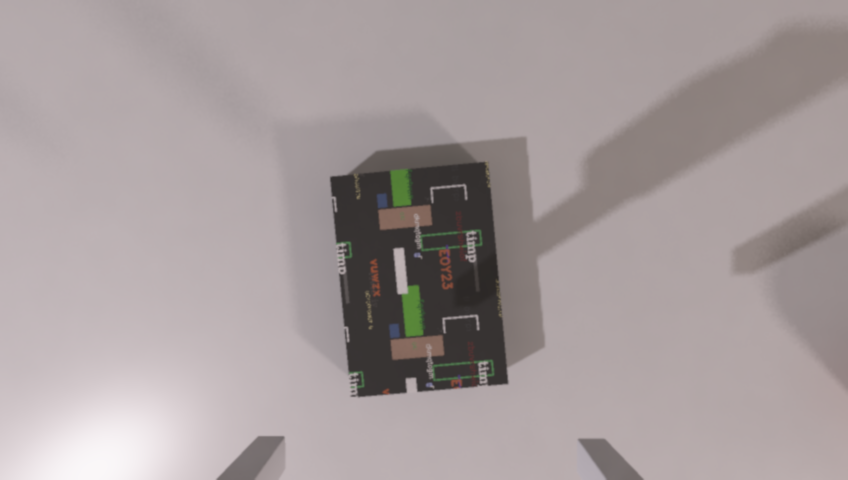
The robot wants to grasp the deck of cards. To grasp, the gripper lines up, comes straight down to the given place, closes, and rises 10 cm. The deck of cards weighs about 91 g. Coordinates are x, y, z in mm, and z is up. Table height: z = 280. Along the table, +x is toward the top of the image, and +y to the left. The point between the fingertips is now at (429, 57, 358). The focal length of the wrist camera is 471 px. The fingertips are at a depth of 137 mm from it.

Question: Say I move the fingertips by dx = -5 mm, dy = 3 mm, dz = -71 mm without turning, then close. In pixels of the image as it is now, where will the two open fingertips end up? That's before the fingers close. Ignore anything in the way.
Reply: (327, 390) and (519, 391)

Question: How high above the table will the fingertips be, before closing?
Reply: 7 mm

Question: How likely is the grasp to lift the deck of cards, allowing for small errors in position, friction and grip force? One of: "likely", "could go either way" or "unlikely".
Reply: unlikely
